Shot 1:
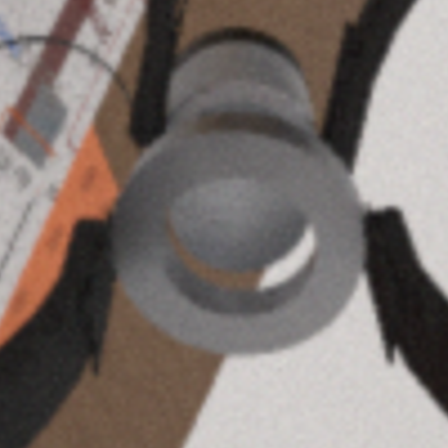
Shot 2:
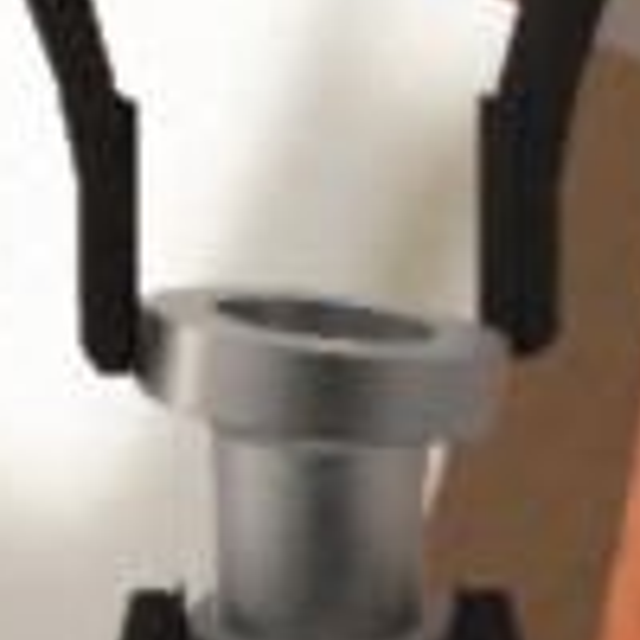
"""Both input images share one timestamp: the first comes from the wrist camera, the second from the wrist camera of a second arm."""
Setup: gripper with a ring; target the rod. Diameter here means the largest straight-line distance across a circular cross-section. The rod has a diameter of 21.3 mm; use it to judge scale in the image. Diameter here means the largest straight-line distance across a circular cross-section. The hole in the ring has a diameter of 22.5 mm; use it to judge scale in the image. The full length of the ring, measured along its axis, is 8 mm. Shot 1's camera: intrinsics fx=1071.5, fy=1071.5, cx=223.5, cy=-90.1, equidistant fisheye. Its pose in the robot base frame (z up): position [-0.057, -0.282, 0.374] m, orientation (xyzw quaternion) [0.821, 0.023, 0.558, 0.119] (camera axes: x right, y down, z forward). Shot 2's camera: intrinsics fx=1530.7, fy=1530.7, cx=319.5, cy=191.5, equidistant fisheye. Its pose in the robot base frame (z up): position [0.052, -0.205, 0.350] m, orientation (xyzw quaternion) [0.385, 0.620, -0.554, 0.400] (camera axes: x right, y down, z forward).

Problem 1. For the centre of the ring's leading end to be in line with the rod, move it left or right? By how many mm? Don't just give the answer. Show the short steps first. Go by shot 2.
Leading end at (316, 399), rod at (320, 424)
Gap along the axis ≈ 2.3 mm
Pushed straight on, it lands at (316, 422)
Its miss has a component of 3.9 px left
Scale that way ≈ 10.14 px/mm
Offset = 3.9 / 10.14 = 0.4 mm
Answer: Right, 0.4 mm

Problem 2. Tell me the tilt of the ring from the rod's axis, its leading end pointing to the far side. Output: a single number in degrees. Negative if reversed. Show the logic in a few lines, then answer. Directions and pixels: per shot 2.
If it were straight, the ring would be seen about 77° from end-on
It's seen about 78° from end-on
Its rear end leans 78 - 77 = 1° to the far side, so its leading end points to the near side
Answer: -1

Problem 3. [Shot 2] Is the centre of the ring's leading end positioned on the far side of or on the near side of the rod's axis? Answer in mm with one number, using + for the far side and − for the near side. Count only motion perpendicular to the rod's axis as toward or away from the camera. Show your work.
Shot 2: leading end at (316, 399), rod at (320, 424)
Shot 1: leading end at (241, 224), rod at (240, 211)
Let g be the gap along the axis, d the offset away from shot 2's camera, and s the offset to the right in shot 2
s ≈ -0.4 mm
In shot 2 it looks 2.5 mm out along the axis: 0.97 g + 0.24 d = 2.5
In shot 1 it looks 2.0 mm out along the axis: 0.44 g + 0.87 d - 0.22 s = 2.0
Solving: g = 2.3 mm, d = 1.0 mm
Answer: 1.0

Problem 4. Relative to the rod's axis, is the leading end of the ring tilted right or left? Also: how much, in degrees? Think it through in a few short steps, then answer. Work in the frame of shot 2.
Leading end at (316, 399)
10 mm back along its center line: (328, 300)
If it were straight, that would be at (316, 299)
The difference has a component of 12.2 px right
At about 10.23 px/mm, that's 12.2 / 10.23 = 1.2 mm
Its rear end leans asin(1.2 / 10) = 7° that way, so its leading end points left
Answer: Left, 7°
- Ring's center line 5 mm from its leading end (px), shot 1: (238, 239)
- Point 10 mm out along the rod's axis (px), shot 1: (241, 242)
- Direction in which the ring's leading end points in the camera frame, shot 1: [0.12, -0.16, 0.98]
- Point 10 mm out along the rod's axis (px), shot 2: (320, 324)
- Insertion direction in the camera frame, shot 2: [0.00, 1.00, 0.09]
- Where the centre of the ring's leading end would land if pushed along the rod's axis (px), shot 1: (241, 218)
